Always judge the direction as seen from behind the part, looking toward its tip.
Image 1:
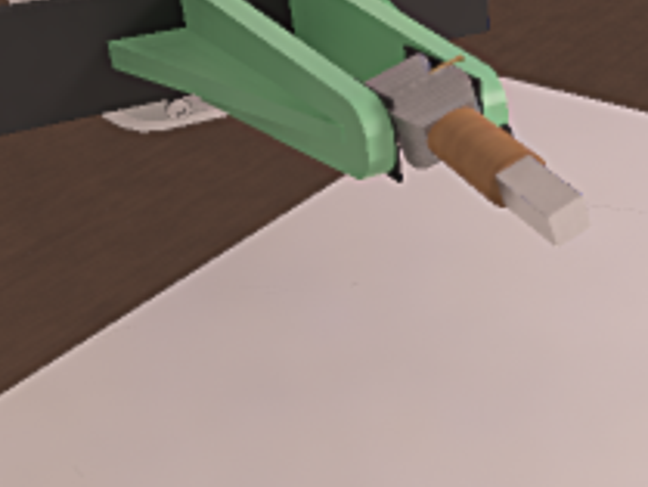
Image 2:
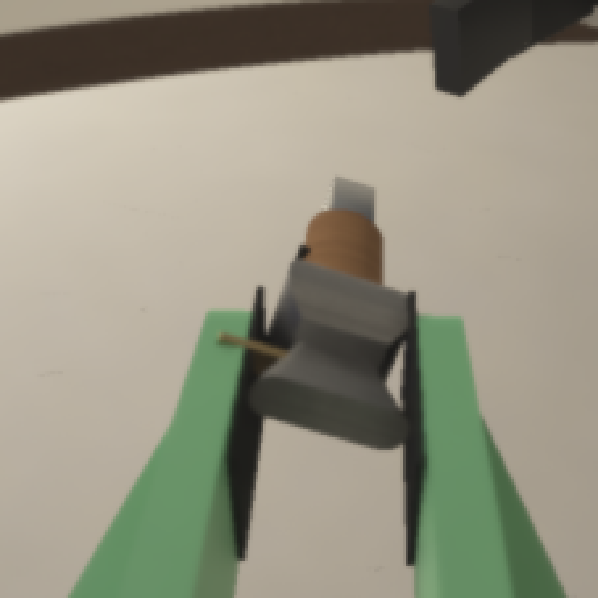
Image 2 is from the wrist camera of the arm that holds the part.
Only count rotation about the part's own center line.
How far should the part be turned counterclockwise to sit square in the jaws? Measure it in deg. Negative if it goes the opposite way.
17

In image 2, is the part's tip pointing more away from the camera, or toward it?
Away

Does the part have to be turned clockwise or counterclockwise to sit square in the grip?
Counterclockwise
